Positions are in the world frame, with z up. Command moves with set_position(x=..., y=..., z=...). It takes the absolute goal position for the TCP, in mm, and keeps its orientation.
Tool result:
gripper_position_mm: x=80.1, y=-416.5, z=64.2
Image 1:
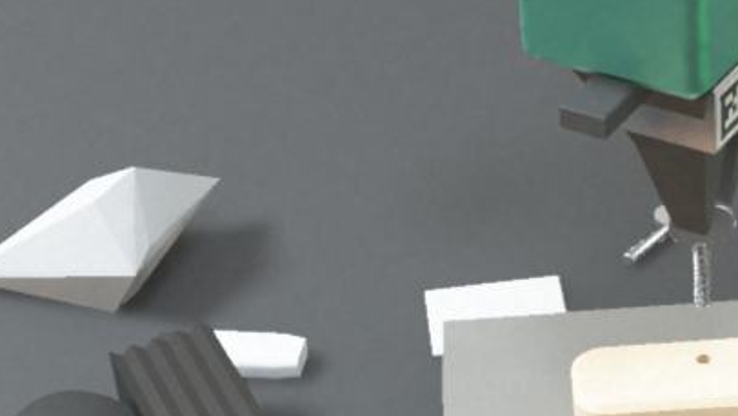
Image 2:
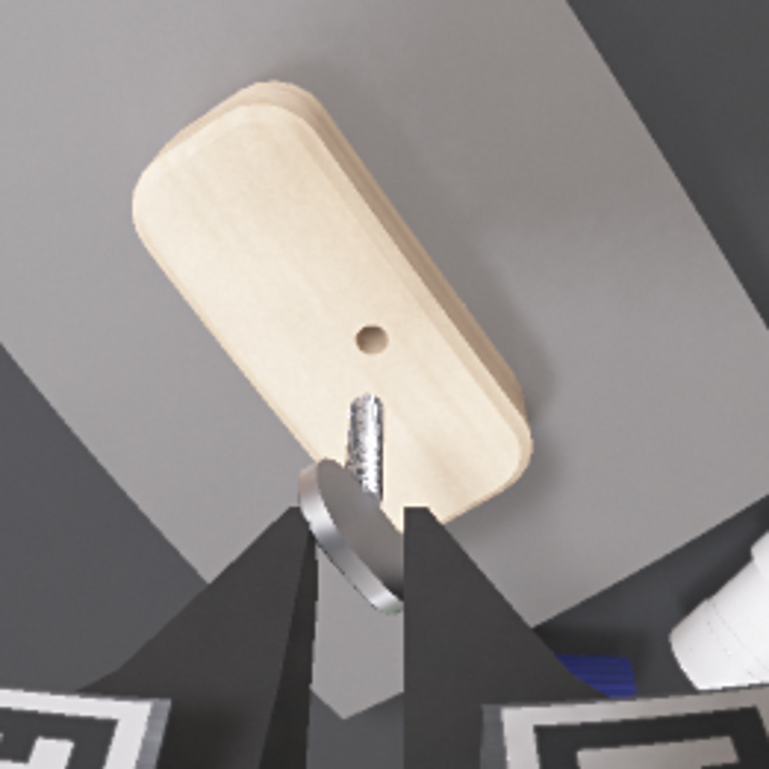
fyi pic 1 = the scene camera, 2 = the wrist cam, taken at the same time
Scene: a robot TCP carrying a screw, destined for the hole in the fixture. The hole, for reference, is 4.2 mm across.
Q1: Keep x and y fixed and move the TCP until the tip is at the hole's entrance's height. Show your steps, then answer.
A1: Now at x=80.1, y=-416.5, z=64.2
Move by x=0.0, y=0.0, z=-18.2
x: 80.1 + 0.0 = 80.1
y: -416.5 + 0.0 = -416.5
z: 64.2 - 18.2 = 46.0
Answer: set_position(x=80.1, y=-416.5, z=46.0)
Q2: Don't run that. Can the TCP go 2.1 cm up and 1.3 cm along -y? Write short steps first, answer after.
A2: Now at x=80.1, y=-416.5, z=64.2
Move by x=0.0, y=-13.0, z=21.0
x: 80.1 + 0.0 = 80.1
y: -416.5 - 13.0 = -429.5
z: 64.2 + 21.0 = 85.2
Answer: set_position(x=80.1, y=-429.5, z=85.2)
